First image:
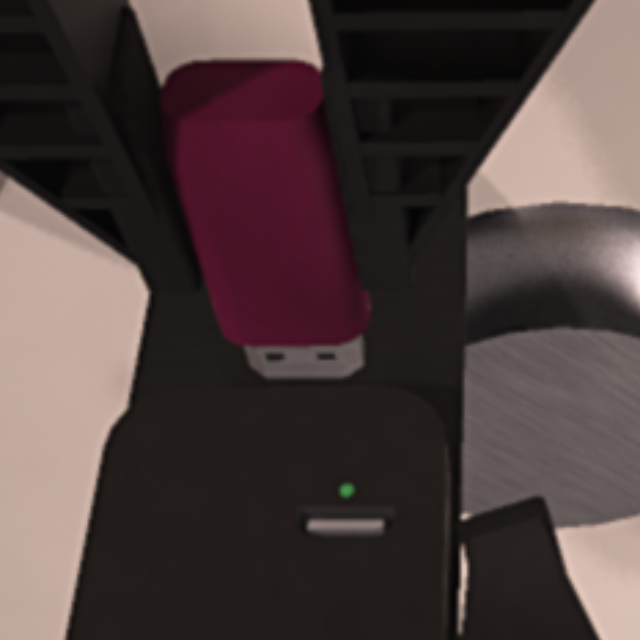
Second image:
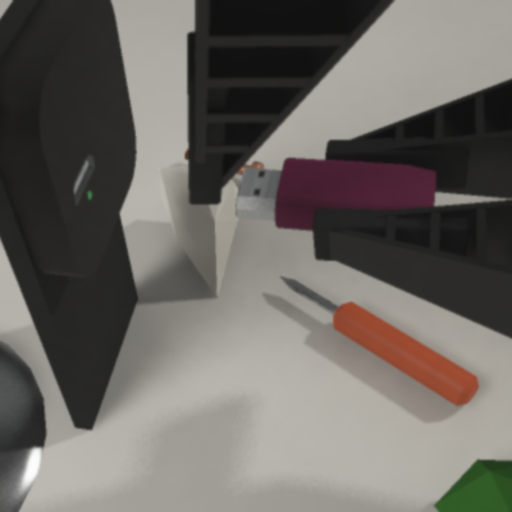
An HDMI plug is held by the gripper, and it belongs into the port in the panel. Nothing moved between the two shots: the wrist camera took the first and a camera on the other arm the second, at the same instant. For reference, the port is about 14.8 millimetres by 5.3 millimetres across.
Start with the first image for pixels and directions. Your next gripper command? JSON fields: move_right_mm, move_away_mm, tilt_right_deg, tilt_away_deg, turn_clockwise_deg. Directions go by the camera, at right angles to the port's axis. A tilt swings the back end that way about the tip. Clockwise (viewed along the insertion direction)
{"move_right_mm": 0.0, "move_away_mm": 0.1, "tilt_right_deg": 0, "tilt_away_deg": 0, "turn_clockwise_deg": 0}
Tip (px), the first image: (307, 364)
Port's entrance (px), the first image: (344, 521)
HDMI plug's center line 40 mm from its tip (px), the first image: (246, 105)
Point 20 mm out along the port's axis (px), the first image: (326, 445)
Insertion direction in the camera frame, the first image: [0.00, 0.52, 0.85]
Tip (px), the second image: (240, 189)
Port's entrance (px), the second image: (83, 177)
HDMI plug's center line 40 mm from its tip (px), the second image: (423, 203)
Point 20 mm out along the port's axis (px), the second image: (165, 183)
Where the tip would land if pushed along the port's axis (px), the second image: (83, 177)
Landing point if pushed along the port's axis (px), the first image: (344, 522)
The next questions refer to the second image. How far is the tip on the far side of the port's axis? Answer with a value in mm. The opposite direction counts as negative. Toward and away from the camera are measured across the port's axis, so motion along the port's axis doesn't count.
0
